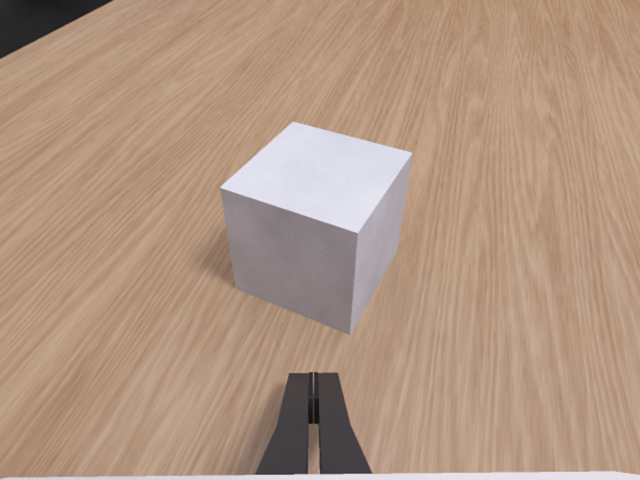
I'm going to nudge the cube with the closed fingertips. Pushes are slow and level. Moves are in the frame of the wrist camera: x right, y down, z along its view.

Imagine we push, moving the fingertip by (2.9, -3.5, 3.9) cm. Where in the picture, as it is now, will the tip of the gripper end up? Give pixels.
(384, 271)

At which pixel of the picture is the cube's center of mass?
(320, 223)

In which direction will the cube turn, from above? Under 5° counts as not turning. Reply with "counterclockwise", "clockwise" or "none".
counterclockwise

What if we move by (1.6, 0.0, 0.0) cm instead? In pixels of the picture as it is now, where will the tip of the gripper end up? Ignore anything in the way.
(360, 383)
